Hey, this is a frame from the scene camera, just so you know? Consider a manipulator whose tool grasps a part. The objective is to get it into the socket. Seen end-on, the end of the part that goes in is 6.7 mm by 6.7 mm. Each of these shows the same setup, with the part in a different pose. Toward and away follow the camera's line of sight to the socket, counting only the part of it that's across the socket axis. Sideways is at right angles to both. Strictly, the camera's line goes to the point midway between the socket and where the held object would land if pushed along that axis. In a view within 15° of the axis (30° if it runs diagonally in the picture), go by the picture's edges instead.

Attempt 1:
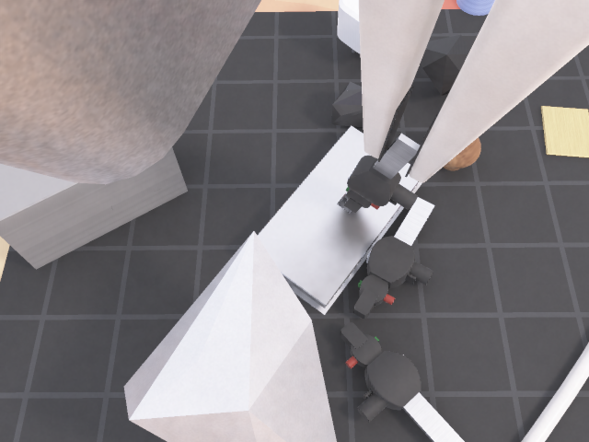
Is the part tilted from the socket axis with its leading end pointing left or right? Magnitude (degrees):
10.1° left
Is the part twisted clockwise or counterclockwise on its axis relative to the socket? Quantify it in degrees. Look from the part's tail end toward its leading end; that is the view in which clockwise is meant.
7.2° counterclockwise
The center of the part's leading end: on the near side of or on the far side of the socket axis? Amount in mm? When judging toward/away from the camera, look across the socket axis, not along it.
1 mm to the near side
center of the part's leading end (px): (351, 204)
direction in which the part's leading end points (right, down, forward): [-0.23, 0.32, 0.92]

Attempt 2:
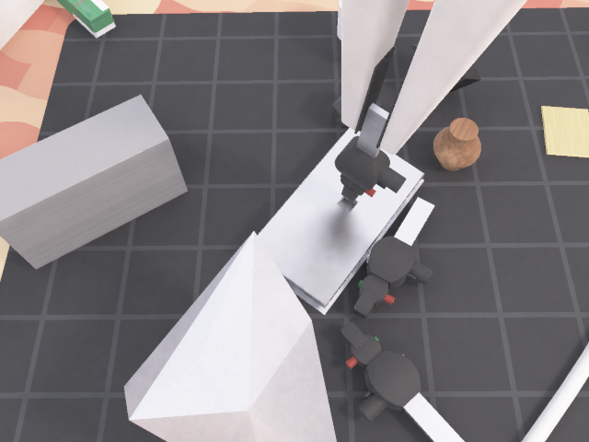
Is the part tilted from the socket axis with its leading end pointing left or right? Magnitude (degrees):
0.0°
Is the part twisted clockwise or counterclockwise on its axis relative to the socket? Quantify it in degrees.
0.0°
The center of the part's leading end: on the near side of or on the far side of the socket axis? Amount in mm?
0 mm
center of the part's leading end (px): (350, 194)
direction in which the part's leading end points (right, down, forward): [-0.07, 0.41, 0.91]

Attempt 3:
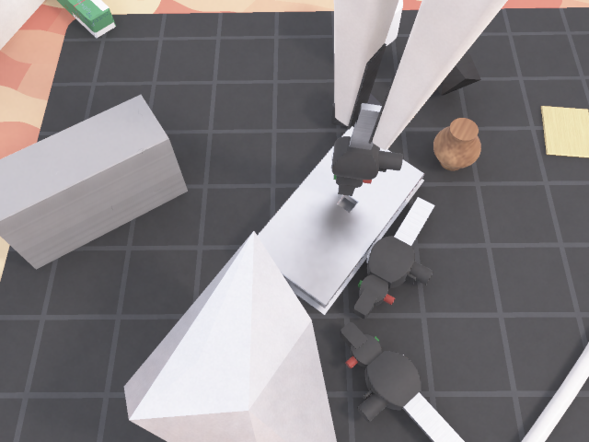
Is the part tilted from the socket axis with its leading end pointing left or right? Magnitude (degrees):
0.0°
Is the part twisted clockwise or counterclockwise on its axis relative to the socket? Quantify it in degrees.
29.7° counterclockwise
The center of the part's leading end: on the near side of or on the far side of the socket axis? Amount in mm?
3 mm to the far side
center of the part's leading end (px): (345, 190)
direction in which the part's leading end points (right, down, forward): [-0.07, 0.41, 0.91]

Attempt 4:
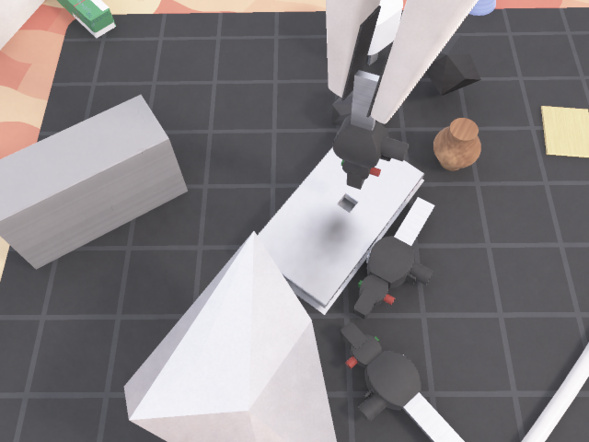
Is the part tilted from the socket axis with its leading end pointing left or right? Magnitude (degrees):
7.8° right
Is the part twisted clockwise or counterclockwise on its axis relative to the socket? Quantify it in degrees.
12.6° counterclockwise
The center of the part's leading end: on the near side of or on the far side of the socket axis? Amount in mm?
1 mm to the far side
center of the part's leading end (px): (355, 183)
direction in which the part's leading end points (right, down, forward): [0.03, 0.51, 0.86]

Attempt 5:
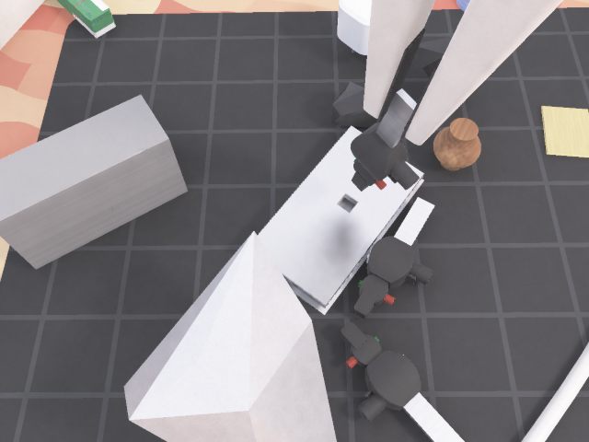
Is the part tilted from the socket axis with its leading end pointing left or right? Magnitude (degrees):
4.0° left
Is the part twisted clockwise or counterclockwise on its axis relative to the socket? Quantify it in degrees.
13.0° clockwise
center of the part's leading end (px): (360, 183)
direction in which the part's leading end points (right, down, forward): [-0.13, 0.37, 0.92]

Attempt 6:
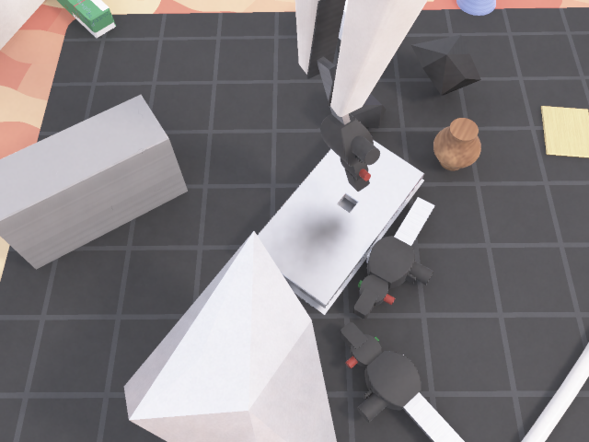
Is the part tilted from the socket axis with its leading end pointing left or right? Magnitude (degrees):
24.1° right
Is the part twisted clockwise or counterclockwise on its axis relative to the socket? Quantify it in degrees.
21.4° clockwise
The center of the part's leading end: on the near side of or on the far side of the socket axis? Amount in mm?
1 mm to the near side
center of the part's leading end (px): (359, 185)
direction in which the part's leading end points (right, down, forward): [0.27, 0.61, 0.74]

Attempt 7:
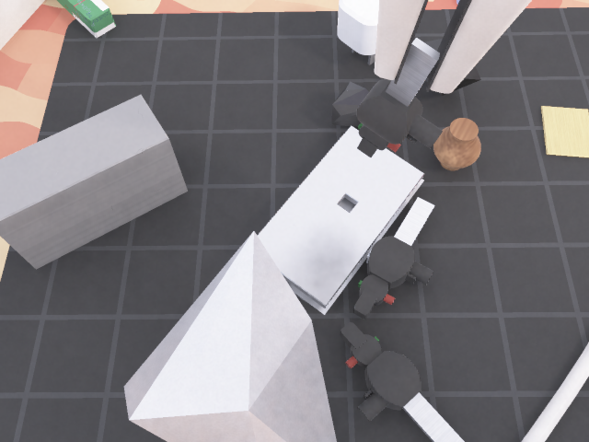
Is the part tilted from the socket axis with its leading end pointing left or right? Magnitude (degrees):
5.3° left
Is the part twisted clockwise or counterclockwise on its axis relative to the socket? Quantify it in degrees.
2.5° counterclockwise
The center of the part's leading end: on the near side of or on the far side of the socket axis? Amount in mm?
0 mm
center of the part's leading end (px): (367, 148)
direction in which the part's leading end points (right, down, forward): [-0.14, 0.31, 0.94]

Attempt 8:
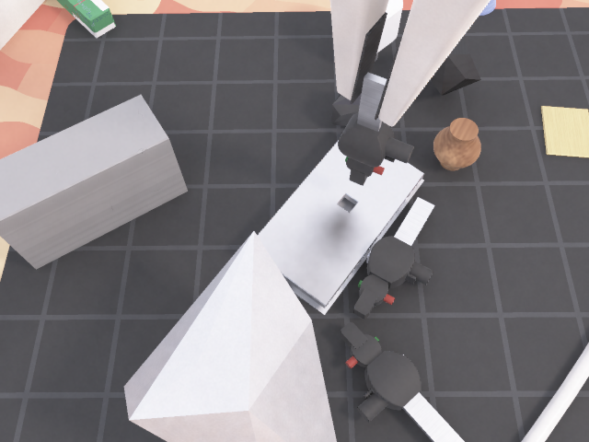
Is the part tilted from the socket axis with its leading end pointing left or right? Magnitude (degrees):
5.3° right
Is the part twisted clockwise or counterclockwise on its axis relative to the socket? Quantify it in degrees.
9.8° counterclockwise
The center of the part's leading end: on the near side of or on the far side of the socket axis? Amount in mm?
4 mm to the far side
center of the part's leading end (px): (358, 178)
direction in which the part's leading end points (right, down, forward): [0.00, 0.46, 0.89]
